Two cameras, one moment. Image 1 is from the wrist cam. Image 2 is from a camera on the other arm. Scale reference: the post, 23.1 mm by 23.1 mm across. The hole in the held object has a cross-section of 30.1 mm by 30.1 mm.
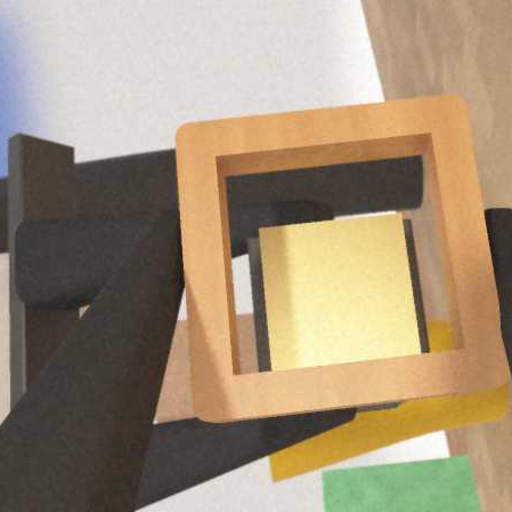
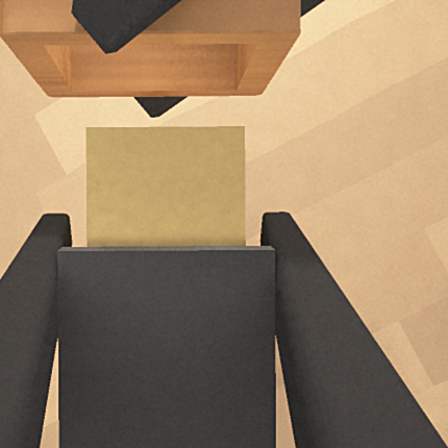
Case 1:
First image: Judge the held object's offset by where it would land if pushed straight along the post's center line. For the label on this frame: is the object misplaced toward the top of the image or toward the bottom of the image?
Top

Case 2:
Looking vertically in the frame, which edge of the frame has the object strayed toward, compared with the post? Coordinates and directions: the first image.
The top edge

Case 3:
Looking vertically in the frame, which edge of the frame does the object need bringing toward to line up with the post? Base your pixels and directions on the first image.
The bottom edge

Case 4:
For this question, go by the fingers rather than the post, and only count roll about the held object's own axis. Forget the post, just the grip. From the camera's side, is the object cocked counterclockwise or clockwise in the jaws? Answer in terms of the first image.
counterclockwise

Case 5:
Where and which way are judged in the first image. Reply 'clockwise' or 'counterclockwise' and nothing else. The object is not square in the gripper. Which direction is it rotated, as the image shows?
counterclockwise

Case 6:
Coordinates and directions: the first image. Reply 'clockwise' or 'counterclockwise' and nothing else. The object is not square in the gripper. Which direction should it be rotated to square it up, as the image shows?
clockwise
